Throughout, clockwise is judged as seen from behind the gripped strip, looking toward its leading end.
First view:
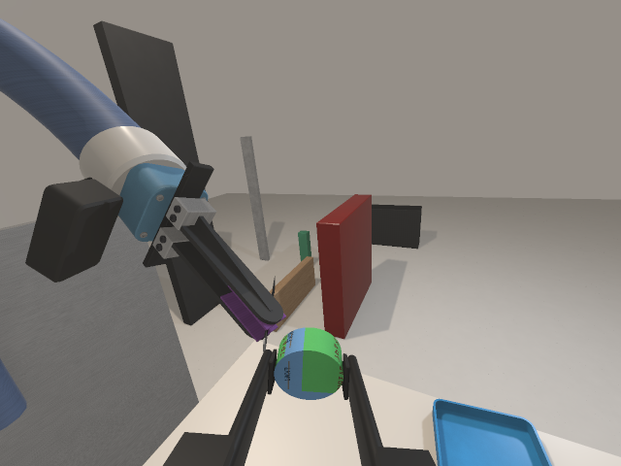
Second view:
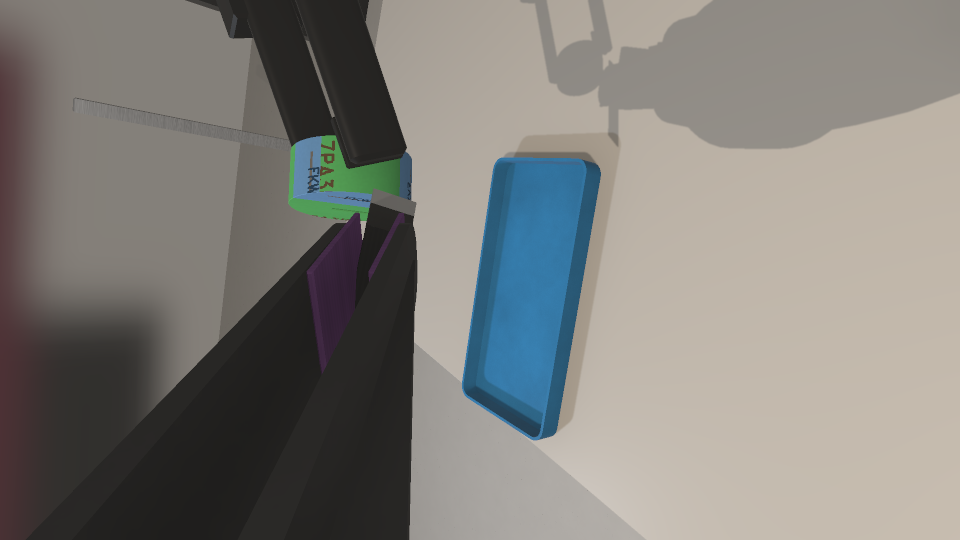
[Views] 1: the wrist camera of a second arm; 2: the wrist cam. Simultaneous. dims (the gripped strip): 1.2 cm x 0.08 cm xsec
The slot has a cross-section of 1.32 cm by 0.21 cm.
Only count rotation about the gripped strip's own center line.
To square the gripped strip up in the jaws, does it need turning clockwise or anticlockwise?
anticlockwise
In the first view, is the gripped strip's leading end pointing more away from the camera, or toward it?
toward
